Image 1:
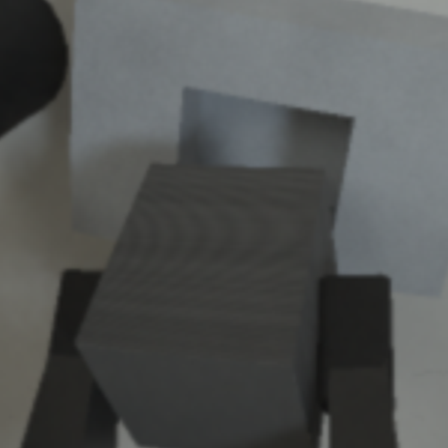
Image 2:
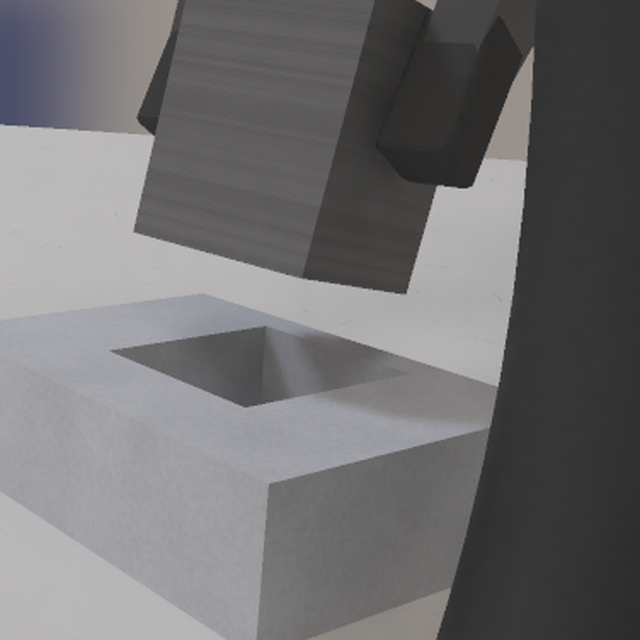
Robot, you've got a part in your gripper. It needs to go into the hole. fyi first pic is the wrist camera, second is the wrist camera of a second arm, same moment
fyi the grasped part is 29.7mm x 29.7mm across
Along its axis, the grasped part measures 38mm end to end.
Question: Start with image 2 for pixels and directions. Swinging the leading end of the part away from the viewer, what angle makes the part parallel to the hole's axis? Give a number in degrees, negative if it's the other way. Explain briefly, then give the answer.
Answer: If it were straight, the part would be seen about 79° from end-on
It's seen about 87° from end-on
Its tail end leans 87 - 79 = 8° away from the viewer, so its leading end points toward the viewer
Answer: 8
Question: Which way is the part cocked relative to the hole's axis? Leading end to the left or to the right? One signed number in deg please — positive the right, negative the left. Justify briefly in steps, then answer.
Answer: Leading end at (271, 264)
30 mm back along its center line: (324, 55)
If it were straight, that would be at (287, 49)
The difference has a component of 38.2 px to the right
At about 7.21 px/mm, that's 38.2 / 7.21 = 5.3 mm
Its tail end leans asin(5.3 / 30) = 10° that way, so its leading end points to the left
Answer: -10
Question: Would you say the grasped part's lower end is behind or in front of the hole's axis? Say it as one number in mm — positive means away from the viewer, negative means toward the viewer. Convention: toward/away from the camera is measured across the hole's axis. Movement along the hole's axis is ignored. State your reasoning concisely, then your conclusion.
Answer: Image 2: leading end at (271, 264), hole at (256, 362)
Image 1: leading end at (249, 228), hole at (258, 177)
Let g be the gap along the axis, d the offset away from image 2's camera, and s the offset to the right in image 2
s ≈ 1.1 mm
In image 2 it looks 14.5 mm out along the axis: 0.96 g + 0.27 d = 14.5
In image 1 it looks 1.1 mm across the axis (right is positive): 0.82 d - 0.57 s = 1.1
Solving: g = 14.5 mm, d = 2.1 mm
Answer: 2.1
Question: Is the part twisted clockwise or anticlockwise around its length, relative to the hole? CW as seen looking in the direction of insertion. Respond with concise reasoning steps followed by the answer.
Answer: Across its leading end, its midline runs from (193, 243) to (357, 287)
Matched to the hole, that would run from (208, 245) to (343, 285)
So it's rolled about 13° anticlockwise
Answer: anticlockwise
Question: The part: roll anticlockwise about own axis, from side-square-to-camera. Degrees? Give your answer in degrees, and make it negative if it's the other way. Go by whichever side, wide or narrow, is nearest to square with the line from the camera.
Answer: -33
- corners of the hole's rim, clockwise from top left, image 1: (183, 86), (355, 117), (328, 258), (172, 229)
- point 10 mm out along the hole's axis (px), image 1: (250, 204)
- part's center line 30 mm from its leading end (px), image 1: (213, 370)
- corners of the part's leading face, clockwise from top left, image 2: (132, 232), (247, 252), (406, 295), (301, 278)
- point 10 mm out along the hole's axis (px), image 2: (261, 296)
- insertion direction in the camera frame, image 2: [-0.03, 0.94, 0.35]
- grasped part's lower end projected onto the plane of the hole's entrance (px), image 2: (264, 358)
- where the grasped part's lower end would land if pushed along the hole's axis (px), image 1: (260, 187)
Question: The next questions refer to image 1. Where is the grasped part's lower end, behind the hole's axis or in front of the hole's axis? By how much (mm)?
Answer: behind, 2.1 mm
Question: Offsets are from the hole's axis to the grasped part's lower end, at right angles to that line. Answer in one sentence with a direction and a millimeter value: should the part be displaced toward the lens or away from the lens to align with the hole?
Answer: It should be displaced 2.1 mm toward the lens.
